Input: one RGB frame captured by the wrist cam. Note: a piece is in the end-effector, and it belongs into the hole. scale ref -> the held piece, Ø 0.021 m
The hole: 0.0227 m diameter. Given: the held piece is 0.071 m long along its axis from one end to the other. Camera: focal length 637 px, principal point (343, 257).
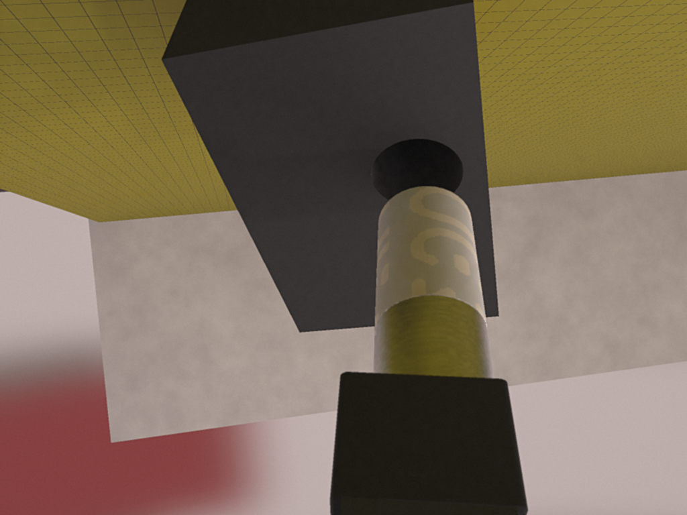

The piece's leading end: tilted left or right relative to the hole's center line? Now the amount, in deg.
1 degree left
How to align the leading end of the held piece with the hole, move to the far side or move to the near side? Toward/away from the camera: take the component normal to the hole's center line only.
far side
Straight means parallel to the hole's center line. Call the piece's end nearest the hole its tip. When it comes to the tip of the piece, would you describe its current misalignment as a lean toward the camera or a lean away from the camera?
Away
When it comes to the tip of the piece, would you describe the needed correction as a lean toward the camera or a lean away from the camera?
Toward
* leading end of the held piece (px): (424, 223)
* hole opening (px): (416, 174)
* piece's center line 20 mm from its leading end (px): (427, 283)
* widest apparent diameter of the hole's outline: 92 px
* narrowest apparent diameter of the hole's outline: 68 px
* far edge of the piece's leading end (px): (425, 257)
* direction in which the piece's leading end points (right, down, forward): [0.06, -0.66, 0.75]
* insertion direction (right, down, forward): [0.06, -0.77, 0.64]
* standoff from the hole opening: 18 mm
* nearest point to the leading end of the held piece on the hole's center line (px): (418, 227)
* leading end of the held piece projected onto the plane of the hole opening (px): (422, 170)
